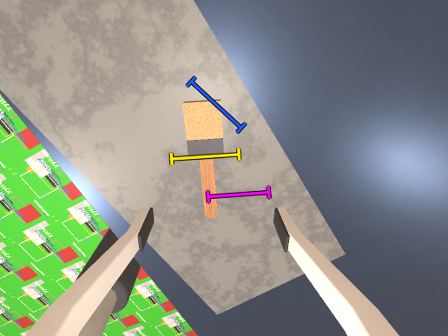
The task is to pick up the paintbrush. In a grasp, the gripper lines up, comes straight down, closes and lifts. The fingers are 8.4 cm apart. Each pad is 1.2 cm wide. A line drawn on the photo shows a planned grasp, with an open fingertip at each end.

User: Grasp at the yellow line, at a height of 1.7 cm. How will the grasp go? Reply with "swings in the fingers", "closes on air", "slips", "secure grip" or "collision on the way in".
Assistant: closes on air
